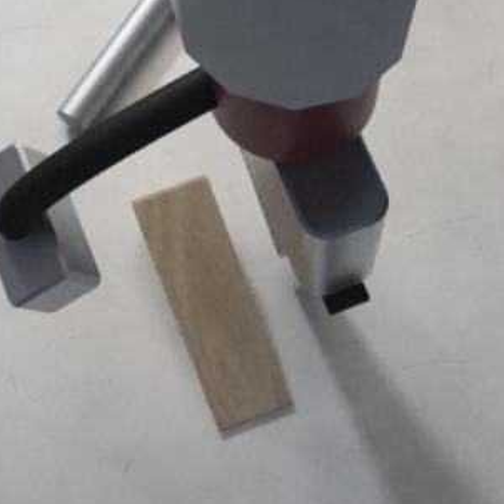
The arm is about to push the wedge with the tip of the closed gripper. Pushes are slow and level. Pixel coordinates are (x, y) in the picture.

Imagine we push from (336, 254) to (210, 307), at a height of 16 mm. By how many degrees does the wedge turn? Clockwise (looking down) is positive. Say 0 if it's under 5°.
28
